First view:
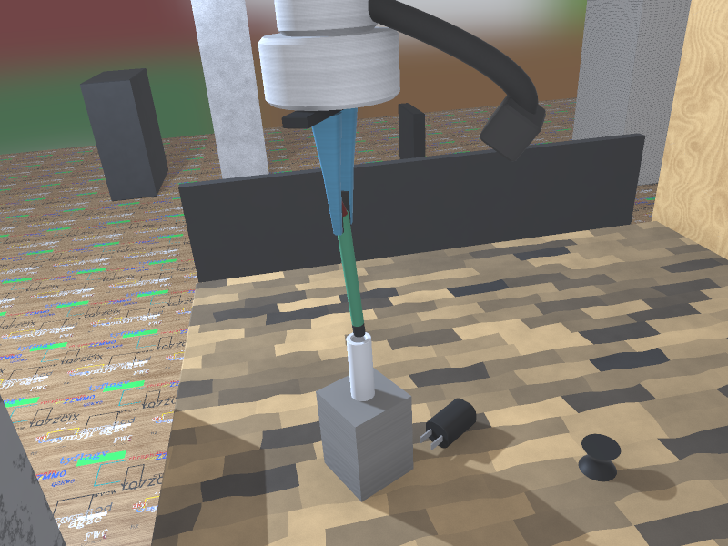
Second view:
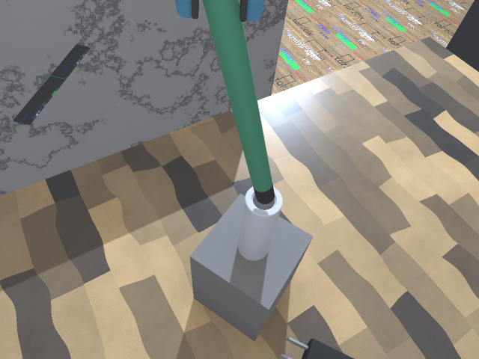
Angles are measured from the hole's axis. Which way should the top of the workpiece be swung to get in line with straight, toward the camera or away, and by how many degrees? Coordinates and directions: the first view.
Away from the camera, 14°
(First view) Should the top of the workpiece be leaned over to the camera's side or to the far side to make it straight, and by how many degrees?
To the far side, 14 degrees.
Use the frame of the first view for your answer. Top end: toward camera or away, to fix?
away
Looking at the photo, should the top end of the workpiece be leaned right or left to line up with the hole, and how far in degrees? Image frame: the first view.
Right, 3°
